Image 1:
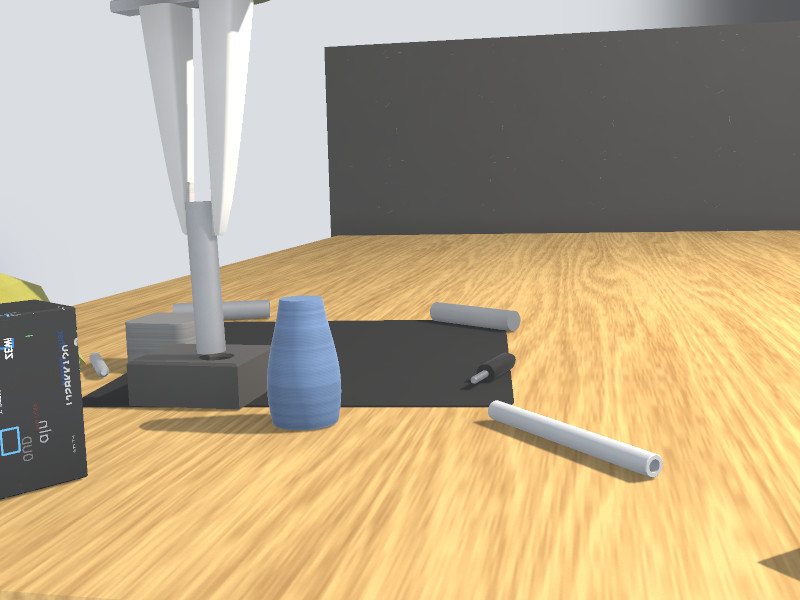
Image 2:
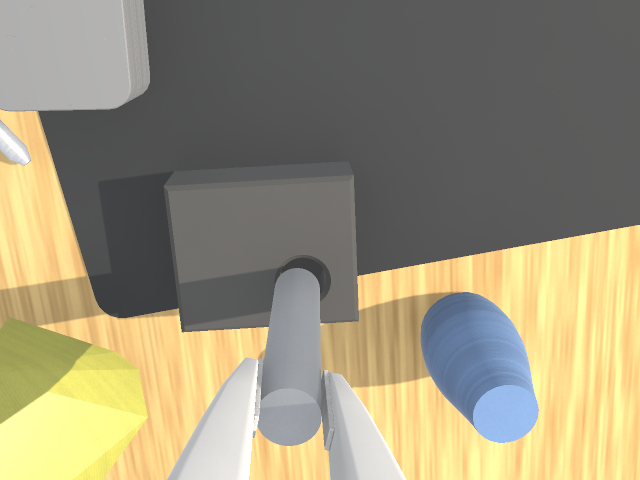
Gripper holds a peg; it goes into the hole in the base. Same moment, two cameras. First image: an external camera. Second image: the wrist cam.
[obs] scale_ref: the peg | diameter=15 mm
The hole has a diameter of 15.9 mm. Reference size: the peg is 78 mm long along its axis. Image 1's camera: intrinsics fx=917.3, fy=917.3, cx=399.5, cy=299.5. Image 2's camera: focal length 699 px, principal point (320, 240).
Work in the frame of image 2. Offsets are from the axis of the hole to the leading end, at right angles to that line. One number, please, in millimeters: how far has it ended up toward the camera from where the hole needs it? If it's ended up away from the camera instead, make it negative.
-2 mm
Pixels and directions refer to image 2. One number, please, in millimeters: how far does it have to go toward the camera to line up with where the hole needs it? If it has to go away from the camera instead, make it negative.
+2 mm
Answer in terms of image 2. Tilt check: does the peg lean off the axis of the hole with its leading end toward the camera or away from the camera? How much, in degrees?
0°
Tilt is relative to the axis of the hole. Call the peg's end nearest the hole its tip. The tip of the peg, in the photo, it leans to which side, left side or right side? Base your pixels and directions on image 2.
right
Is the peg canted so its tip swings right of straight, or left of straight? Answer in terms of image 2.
Right
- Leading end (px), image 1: (211, 351)
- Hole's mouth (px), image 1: (216, 356)
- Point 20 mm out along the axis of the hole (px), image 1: (214, 319)
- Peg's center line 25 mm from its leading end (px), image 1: (207, 304)
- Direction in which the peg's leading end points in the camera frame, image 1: [0.05, 0.99, 0.12]
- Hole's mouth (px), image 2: (302, 281)
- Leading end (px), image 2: (297, 289)
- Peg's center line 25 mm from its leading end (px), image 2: (295, 320)
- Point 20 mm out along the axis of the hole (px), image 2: (303, 305)
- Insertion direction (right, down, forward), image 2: [-0.04, -0.31, 0.95]
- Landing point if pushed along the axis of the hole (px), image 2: (297, 285)
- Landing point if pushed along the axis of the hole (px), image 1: (211, 357)
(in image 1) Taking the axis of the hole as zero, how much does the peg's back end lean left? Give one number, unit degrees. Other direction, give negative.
1
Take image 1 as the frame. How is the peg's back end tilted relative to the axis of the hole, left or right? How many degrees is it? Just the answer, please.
1° left
